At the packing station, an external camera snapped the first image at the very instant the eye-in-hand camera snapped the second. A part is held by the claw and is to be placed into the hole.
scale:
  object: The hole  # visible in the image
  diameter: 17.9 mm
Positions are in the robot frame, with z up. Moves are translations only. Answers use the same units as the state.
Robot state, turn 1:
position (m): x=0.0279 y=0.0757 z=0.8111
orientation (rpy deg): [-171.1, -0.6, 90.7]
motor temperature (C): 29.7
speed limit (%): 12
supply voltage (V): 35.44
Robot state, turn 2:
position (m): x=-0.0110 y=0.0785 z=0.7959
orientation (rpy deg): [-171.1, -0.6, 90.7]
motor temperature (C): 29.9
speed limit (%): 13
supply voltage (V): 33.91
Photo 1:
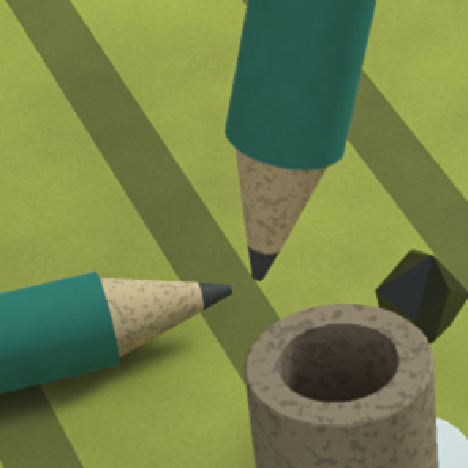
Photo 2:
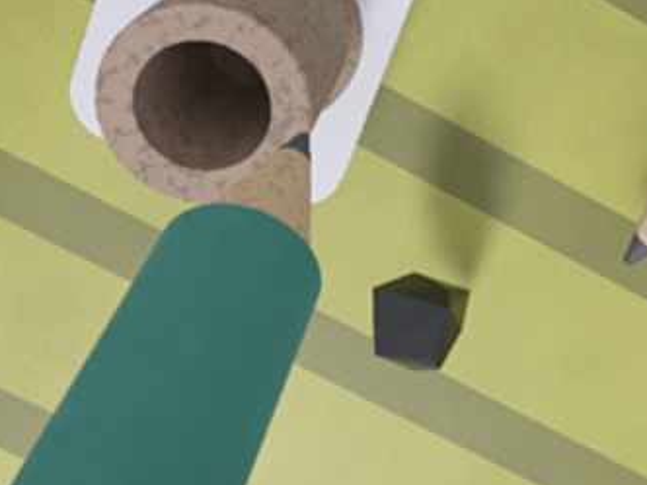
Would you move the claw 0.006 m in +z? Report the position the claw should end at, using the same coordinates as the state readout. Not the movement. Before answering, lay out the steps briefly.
Now at x=-0.0110 y=0.0785 z=0.7959
Move by x=0.0000 y=0.0000 z=0.0060
x: -0.0110 + 0.0000 = -0.0110
y: 0.0785 + 0.0000 = 0.0785
z: 0.7959 + 0.0060 = 0.8019
Final answer: x=-0.0110 y=0.0785 z=0.8019
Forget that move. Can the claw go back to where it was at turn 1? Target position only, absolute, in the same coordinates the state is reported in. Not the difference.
x=0.0279 y=0.0757 z=0.8111
